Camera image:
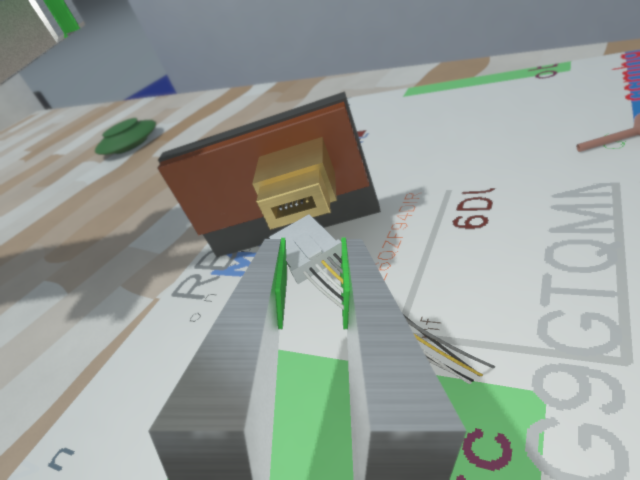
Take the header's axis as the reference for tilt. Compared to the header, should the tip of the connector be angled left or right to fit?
Right.
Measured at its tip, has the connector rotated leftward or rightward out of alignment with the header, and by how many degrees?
Leftward, 21°
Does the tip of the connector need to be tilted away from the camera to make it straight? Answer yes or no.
no
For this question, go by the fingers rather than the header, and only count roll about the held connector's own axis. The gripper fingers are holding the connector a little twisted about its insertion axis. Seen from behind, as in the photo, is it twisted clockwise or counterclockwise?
Counterclockwise
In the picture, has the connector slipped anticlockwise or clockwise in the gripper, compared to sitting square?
anticlockwise
